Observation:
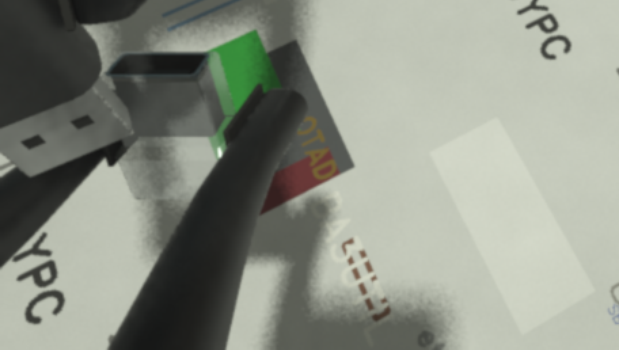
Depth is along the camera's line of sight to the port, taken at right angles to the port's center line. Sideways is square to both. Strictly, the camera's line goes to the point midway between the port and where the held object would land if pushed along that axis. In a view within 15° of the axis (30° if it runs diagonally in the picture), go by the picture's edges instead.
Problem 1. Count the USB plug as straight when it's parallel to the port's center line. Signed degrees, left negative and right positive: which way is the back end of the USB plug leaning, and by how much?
-11°
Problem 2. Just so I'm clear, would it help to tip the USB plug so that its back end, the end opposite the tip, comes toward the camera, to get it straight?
No
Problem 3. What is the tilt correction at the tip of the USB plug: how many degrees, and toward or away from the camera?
15° toward the camera
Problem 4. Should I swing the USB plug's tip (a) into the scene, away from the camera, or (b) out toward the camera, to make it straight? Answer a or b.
b
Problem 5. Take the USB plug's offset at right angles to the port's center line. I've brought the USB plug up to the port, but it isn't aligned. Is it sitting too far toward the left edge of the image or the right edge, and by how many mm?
The left edge, 11.8 mm
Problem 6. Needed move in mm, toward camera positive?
-19.6 mm
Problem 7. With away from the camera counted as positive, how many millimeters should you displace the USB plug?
19.6 mm
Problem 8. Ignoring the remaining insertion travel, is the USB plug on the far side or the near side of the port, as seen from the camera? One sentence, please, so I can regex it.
It is on the near side.
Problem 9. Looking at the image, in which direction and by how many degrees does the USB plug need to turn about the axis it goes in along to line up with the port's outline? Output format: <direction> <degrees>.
clockwise 30
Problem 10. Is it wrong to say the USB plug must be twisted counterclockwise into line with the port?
Yes
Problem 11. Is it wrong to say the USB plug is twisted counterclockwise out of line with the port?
No
